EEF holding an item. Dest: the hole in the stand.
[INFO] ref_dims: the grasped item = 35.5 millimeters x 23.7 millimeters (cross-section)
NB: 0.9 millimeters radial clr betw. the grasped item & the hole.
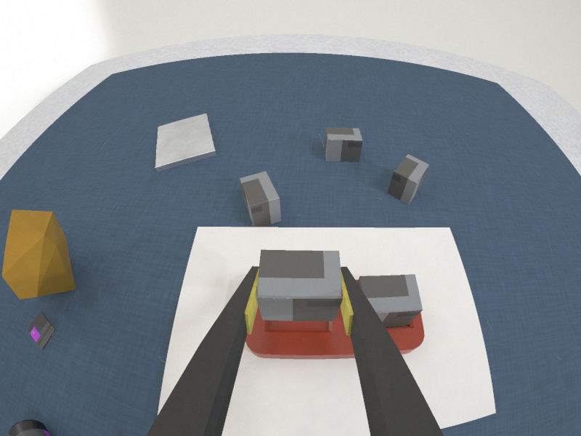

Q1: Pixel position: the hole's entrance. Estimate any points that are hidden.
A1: [298, 310]
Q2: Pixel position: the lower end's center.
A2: [298, 300]
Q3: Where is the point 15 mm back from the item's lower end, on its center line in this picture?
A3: [299, 287]
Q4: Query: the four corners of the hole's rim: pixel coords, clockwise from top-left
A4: [270, 291], [327, 292], [329, 329], [267, 328]
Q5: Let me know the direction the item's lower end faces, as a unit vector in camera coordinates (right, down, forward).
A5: [0.02, 0.64, 0.77]
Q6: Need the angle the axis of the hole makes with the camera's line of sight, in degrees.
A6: 22
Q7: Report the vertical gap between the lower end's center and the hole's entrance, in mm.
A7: 33.3
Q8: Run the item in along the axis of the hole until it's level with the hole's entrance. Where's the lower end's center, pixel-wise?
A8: [298, 321]
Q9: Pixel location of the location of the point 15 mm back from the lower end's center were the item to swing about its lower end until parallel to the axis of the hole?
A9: [298, 287]
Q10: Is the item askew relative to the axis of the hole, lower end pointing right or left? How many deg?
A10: 1 degree left
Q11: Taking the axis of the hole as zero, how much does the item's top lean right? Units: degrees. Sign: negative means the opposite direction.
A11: 1
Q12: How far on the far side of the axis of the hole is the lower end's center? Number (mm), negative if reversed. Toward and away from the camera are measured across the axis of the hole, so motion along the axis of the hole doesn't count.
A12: -7.5
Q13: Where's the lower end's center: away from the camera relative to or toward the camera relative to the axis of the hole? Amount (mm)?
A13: 7.5 mm toward
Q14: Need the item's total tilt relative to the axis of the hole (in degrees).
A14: 1
